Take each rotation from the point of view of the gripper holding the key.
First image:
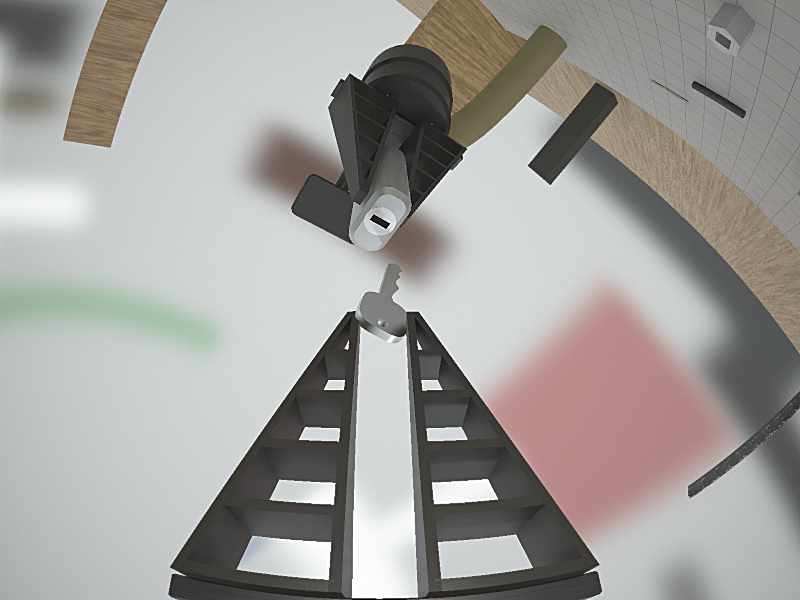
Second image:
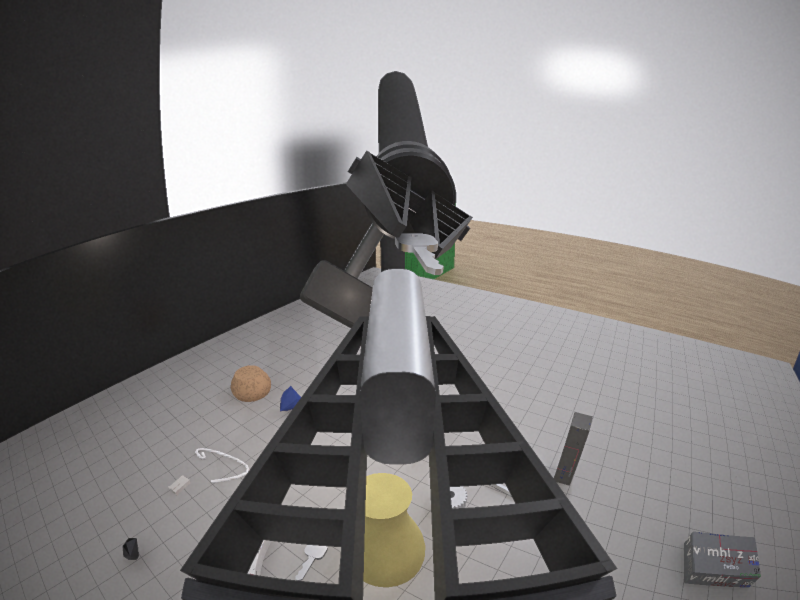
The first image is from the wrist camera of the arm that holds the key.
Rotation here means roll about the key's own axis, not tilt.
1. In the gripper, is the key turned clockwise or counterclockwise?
Clockwise

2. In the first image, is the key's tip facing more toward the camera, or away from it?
Away
